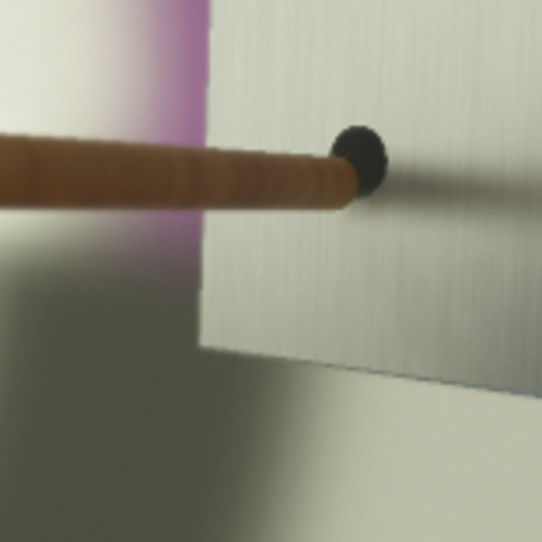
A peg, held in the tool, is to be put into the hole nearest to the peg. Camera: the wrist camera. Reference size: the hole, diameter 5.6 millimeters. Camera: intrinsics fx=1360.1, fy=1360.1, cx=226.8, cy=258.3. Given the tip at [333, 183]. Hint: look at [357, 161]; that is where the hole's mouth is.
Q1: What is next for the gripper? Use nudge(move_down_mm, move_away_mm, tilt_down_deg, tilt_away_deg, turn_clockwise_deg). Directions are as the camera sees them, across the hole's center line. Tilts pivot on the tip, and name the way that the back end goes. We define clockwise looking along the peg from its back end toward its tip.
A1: nudge(-1.7, -1.8, 0, 11, 0)

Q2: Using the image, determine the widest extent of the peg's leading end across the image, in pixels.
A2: 54

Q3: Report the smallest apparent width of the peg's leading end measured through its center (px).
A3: 48

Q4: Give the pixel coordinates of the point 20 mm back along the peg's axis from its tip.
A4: [191, 178]

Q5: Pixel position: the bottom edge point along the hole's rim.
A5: [355, 198]

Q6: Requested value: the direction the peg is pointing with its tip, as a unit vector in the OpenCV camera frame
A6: [0.52, -0.03, 0.86]

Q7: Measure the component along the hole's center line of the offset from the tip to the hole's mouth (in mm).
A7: 1

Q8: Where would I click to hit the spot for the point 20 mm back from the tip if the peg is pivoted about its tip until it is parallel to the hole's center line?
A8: [147, 177]
